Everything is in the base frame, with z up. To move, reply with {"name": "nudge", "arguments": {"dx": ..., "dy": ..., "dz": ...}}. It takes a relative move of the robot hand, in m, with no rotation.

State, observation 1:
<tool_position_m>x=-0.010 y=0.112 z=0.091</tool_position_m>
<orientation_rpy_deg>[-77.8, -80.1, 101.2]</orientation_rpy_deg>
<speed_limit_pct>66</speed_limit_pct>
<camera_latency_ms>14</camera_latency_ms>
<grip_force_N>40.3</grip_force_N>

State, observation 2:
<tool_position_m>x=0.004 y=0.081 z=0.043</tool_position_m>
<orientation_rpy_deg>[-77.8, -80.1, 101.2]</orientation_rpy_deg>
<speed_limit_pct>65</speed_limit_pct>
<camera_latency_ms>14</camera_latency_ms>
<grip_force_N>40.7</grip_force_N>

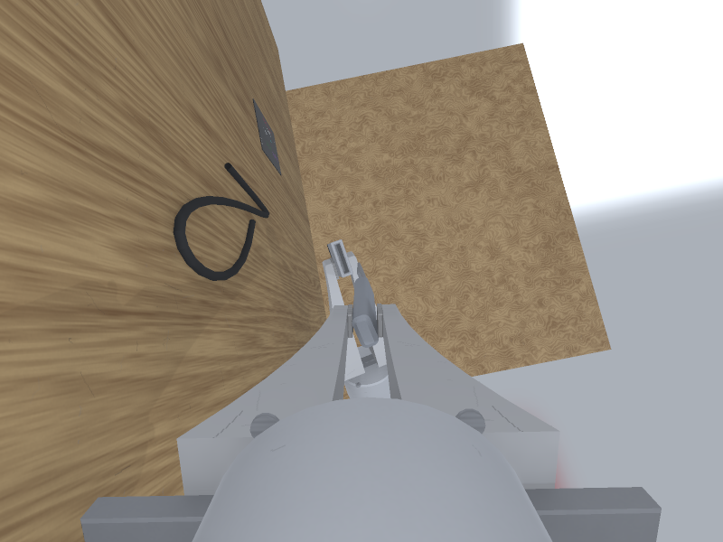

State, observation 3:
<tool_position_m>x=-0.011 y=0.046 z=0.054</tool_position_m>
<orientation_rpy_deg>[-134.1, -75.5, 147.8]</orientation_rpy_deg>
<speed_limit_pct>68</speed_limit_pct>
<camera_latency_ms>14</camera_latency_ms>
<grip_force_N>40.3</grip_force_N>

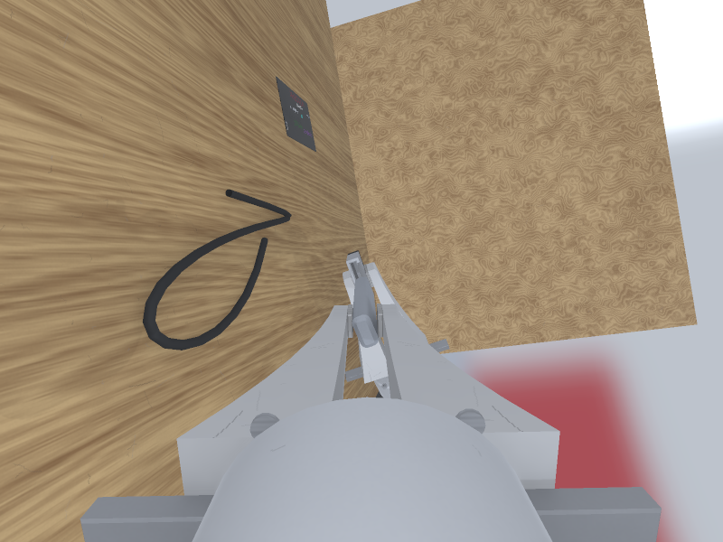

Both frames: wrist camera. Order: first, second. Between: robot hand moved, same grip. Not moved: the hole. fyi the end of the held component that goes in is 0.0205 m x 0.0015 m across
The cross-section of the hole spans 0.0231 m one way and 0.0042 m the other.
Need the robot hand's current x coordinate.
-0.011 m
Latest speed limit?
68%
